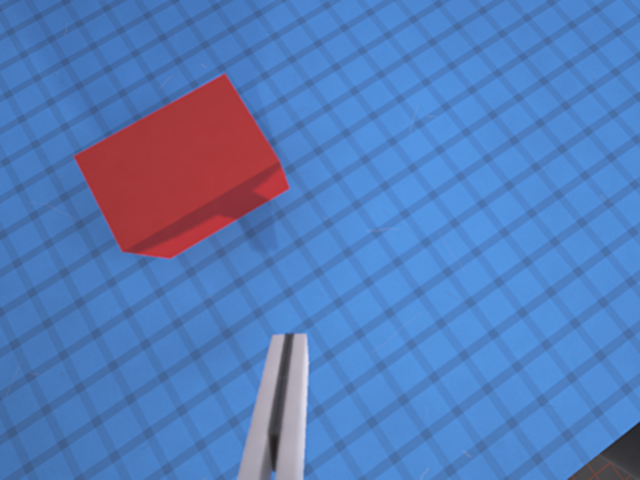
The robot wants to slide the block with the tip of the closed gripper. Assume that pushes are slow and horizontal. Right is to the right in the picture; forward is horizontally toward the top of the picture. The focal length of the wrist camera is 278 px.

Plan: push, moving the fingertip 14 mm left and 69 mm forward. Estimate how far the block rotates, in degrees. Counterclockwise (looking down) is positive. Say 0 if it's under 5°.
36

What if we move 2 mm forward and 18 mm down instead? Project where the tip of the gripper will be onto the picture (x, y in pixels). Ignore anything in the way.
(296, 328)

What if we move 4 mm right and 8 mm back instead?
(304, 376)
